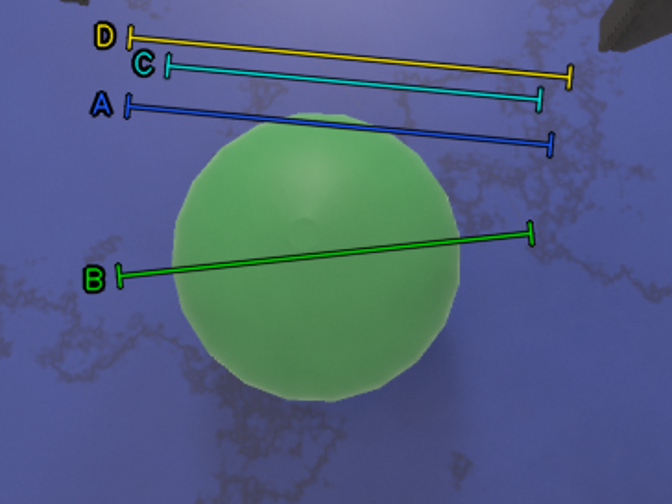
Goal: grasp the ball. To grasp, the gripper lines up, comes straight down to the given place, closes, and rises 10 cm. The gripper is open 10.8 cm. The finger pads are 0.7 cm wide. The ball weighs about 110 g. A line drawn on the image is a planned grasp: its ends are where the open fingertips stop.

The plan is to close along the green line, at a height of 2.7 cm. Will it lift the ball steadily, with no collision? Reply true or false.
true
